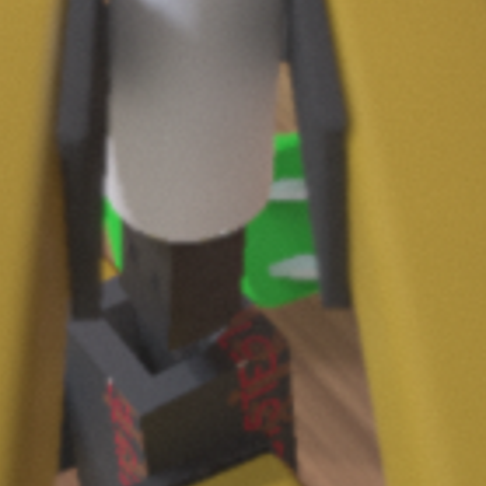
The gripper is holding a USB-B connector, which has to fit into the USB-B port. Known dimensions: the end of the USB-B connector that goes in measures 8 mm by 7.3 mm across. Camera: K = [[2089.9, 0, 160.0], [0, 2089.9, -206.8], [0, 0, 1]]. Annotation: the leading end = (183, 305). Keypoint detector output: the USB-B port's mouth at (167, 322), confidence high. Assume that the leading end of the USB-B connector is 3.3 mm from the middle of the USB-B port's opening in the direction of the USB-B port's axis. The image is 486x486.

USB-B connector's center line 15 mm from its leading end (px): (189, 160)
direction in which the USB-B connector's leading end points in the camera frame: [-0.02, 0.85, 0.52]
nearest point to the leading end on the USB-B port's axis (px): (164, 291)
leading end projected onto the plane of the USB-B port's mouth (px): (187, 336)
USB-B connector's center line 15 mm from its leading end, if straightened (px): (167, 158)
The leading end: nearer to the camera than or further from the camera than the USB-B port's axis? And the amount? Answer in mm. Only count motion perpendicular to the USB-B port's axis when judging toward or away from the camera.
nearer, 1.8 mm
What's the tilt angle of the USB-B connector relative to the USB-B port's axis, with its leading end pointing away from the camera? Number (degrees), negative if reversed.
2
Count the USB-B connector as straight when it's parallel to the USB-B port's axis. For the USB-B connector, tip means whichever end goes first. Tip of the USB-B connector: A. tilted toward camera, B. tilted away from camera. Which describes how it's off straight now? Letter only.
B
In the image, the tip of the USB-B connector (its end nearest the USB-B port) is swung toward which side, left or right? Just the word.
left
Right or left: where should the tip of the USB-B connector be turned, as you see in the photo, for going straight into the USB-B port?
right
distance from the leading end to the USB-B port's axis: 2.3 mm
